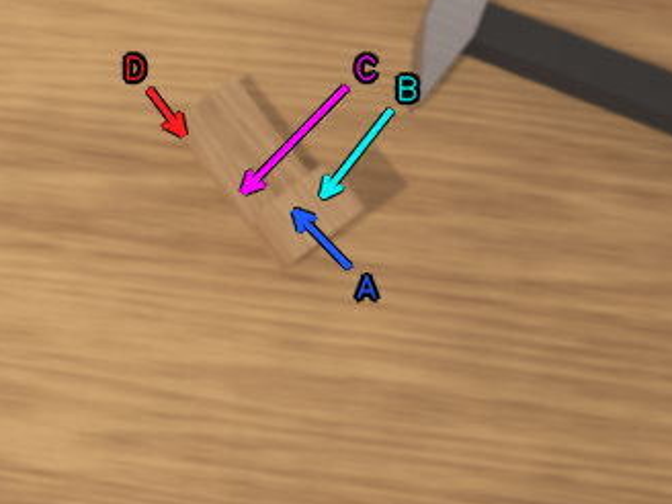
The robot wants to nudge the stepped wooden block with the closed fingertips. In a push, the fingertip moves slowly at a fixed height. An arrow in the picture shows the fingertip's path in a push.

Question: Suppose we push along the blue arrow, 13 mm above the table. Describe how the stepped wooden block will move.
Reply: It slides along with almost no turn.
